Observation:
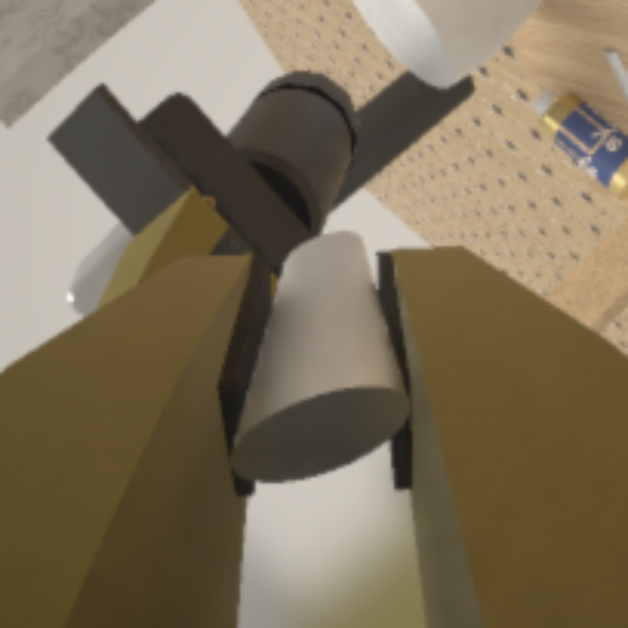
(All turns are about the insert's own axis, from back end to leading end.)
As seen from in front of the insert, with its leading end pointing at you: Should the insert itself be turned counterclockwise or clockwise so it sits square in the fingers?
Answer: counterclockwise
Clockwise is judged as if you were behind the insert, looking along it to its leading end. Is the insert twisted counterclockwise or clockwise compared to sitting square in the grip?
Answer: counterclockwise
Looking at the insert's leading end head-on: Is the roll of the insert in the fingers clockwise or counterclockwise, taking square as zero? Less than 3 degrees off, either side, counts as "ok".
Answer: clockwise
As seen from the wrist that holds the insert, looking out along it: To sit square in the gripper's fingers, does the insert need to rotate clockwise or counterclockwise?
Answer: clockwise
